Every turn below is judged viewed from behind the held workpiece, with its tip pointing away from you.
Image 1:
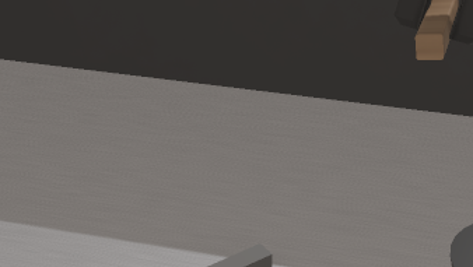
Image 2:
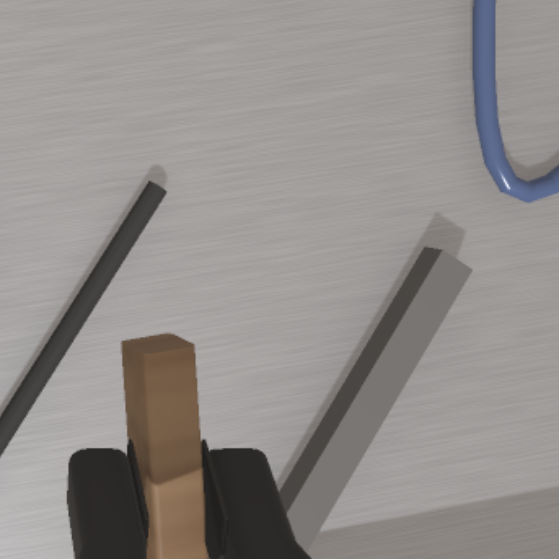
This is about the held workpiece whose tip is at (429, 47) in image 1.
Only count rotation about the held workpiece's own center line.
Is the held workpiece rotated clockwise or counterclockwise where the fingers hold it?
Clockwise
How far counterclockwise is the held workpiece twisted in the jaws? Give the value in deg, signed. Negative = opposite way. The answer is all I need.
-17
